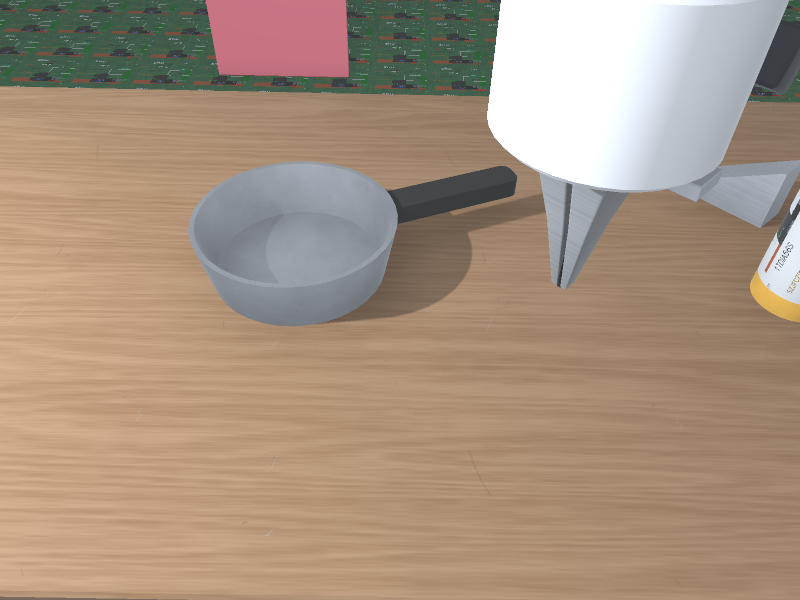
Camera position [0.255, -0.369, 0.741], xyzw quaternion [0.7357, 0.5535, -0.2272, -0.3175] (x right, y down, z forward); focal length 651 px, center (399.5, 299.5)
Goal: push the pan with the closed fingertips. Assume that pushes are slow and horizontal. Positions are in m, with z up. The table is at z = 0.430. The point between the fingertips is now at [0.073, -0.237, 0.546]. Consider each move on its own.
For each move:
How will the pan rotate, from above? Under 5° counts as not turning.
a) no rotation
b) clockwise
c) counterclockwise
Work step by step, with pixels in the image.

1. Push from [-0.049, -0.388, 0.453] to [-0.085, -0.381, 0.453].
Center of mass: [308, 246]
Path: [223, 310] to [229, 270]
Looking along the push, its line passes 0.051 m left of the center of mass.
Pushing on the left turns it clockwise.
Answer: b

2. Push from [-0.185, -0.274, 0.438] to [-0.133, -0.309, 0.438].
Center of mass: [308, 246]
Path: [352, 183] to [323, 228]
Looking along the push, its line passes 0.001 m right of the center of mass.
That leaves almost no lever to turn it.
Answer: a

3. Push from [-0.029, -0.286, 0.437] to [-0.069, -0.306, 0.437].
Center of mass: [308, 246]
Path: [389, 318] to [346, 284]
The line of the push goes through the center of mass.
That leaves almost no lever to turn it.
Answer: a

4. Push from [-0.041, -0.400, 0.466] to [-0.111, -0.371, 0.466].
Center of mass: [308, 246]
Path: [201, 307] to [236, 229]
Looking along the push, its line passes 0.045 m left of the center of mass.
Pushing on the left turns it clockwise.
Answer: b

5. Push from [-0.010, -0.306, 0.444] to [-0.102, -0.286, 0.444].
Center of mass: [308, 246]
Path: [368, 338] to [362, 241]
Looking along the push, its line passes 0.039 m right of the center of mass.
Pushing on the right turns it counterclockwise.
Answer: c

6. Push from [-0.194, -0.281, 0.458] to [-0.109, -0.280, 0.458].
Center of mass: [308, 246]
Path: [340, 157] to [367, 218]
Looking along the push, its line passes 0.044 m left of the center of mass.
Pushing on the left turns it clockwise.
Answer: b
